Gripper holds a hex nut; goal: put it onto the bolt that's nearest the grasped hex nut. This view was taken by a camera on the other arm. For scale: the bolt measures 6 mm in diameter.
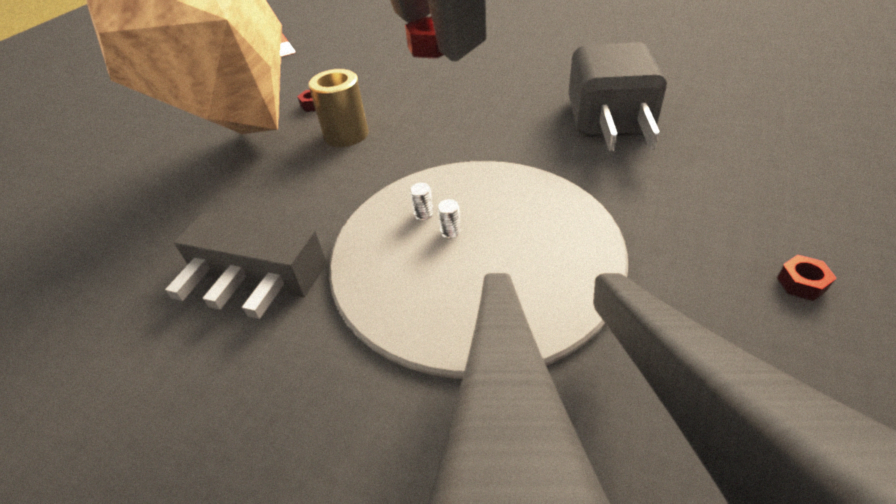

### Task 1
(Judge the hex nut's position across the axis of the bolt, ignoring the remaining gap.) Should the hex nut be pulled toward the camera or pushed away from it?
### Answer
pulled

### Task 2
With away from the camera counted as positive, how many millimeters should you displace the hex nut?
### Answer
-1 mm

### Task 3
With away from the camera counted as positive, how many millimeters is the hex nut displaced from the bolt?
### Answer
1 mm
